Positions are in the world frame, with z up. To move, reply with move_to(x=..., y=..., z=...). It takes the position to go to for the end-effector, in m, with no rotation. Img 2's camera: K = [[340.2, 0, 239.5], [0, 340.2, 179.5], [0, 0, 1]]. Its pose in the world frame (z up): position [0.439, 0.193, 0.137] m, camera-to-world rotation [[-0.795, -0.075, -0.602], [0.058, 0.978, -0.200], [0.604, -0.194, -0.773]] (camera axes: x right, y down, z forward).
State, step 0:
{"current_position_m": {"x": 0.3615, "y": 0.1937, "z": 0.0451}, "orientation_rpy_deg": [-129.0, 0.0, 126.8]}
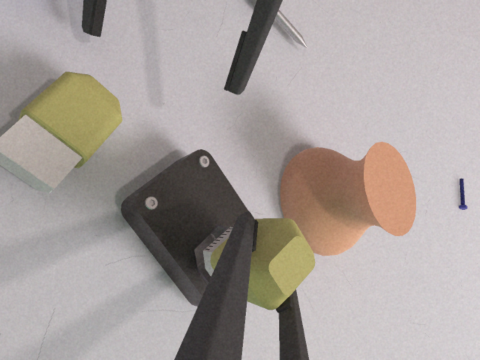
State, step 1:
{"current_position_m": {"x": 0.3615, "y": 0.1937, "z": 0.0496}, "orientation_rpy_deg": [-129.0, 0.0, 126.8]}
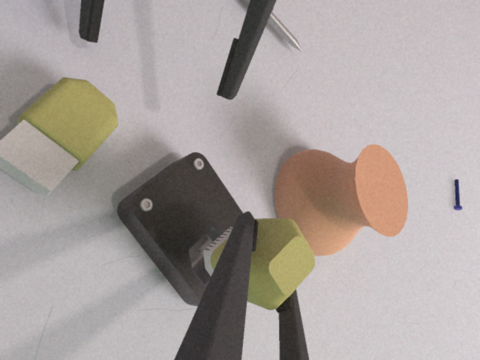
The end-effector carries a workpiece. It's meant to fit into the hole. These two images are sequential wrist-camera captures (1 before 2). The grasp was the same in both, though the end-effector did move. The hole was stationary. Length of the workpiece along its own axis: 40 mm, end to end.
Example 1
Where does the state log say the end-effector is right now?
{"x": 0.3615, "y": 0.1937, "z": 0.0496}
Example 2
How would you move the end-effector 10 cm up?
move_to(x=0.3615, y=0.1937, z=0.1496)
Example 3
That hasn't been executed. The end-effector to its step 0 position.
move_to(x=0.3615, y=0.1937, z=0.0451)
